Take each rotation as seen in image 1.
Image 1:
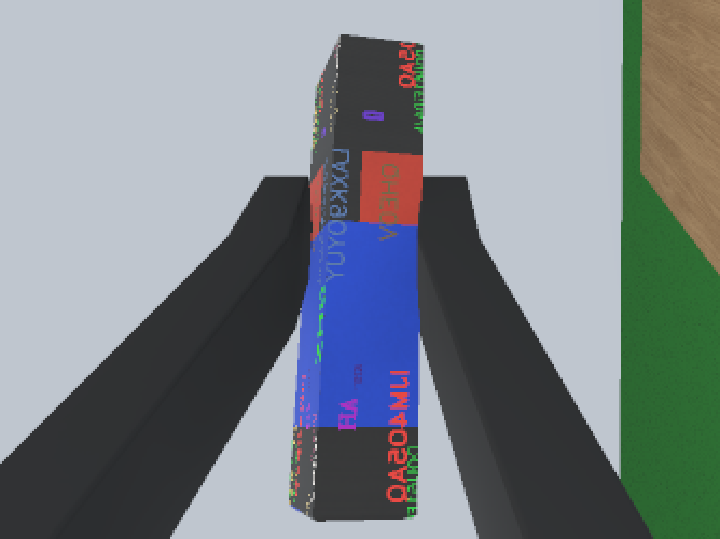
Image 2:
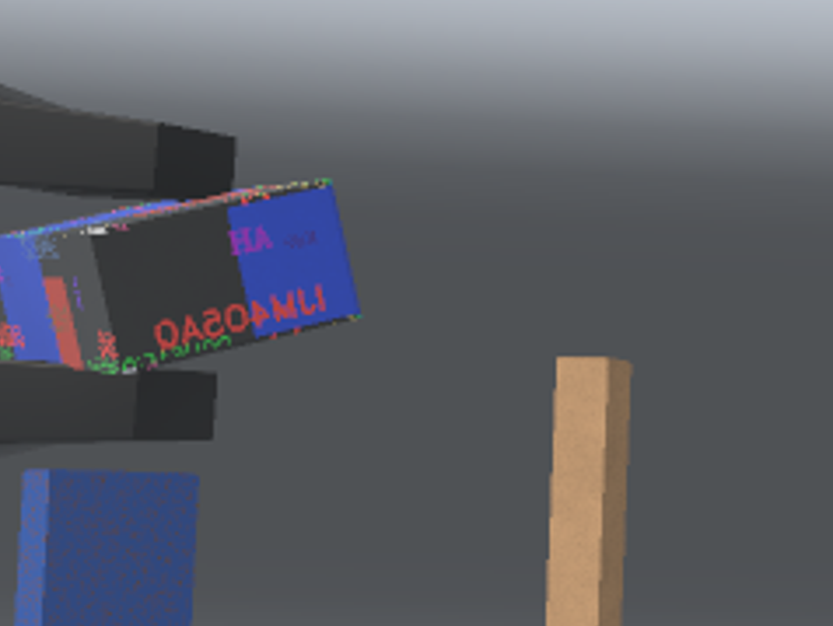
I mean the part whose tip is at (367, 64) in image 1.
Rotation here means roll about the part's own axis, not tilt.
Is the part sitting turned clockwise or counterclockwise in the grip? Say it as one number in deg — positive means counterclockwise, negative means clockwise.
-17
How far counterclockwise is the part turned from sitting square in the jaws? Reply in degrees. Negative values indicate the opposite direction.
-17
